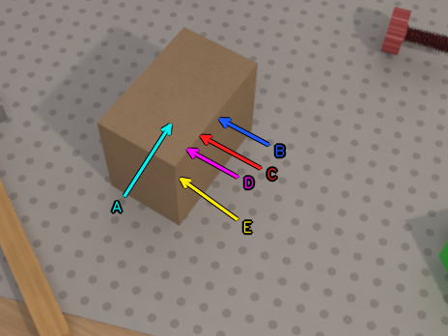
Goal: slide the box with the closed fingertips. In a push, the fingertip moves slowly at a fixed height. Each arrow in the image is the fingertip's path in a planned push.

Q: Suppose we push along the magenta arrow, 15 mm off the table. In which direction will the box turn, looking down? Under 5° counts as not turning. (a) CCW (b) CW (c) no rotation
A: c
